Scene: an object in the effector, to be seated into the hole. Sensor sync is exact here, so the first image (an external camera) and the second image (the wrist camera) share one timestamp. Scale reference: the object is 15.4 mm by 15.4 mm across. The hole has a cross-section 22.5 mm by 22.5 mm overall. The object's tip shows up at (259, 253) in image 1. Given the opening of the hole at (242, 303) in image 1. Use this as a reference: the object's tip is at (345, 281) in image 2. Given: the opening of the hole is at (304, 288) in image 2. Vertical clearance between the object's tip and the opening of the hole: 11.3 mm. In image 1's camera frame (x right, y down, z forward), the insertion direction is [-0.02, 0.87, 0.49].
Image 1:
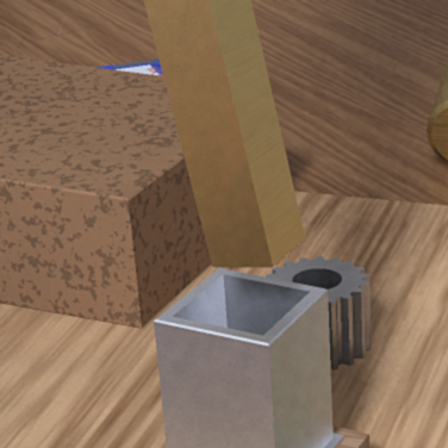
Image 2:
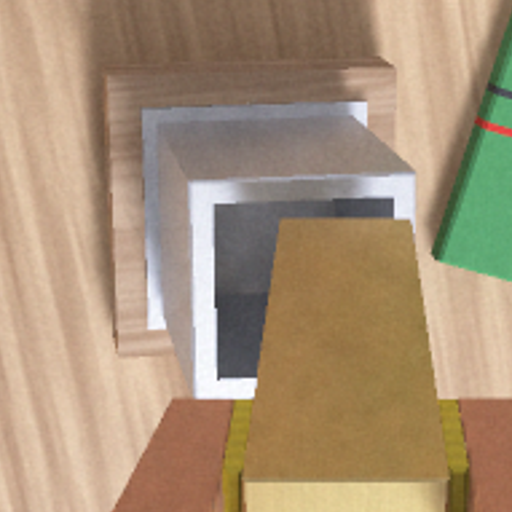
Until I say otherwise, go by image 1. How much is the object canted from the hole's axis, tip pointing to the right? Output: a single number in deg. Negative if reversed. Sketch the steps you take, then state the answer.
Tip at (259, 253)
50 mm back along its center line: (206, 33)
If it were straight, that would be at (246, 34)
The difference has a component of 40.4 px to the left
At about 4.9 px/mm, that's 40.4 / 4.9 = 8.2 mm
Its rear end leans asin(8.2 / 50) = 9° that way, so its tip points to the right
=> 9
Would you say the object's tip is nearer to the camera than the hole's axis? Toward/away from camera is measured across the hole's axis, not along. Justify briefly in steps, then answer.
Image 1: tip at (259, 253), hole at (242, 303)
Image 2: tip at (345, 281), hole at (304, 288)
Let g be the gap along the axis, d the offset away from image 1's camera, and s the offset to the right in image 1
s ≈ 4.5 mm
In image 1 it looks 10.8 mm out along the axis: 0.89 g + 0.46 d = 10.8
In image 2 it looks 1.9 mm out along the axis: 0.31 g - 0.95 d + 0.02 s = 1.9
Solving: g = 11.2 mm, d = 1.8 mm
=> no
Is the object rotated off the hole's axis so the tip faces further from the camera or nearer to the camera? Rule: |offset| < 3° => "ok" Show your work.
If it were straight, the object would be seen about 64° from end-on
It's seen about 70° from end-on
Its rear end leans 70 - 64 = 6° further from the camera, so its tip points nearer to the camera
=> nearer
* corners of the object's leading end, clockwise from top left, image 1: (213, 268), (246, 240), (305, 239), (273, 268)
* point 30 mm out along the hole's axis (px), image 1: (234, 179)
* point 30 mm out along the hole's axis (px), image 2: (351, 359)
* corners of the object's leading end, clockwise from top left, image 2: (280, 218), (411, 218), (409, 343), (281, 343)
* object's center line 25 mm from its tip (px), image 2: (345, 343)
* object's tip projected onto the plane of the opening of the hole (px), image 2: (328, 258)
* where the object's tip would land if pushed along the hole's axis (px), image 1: (262, 299)
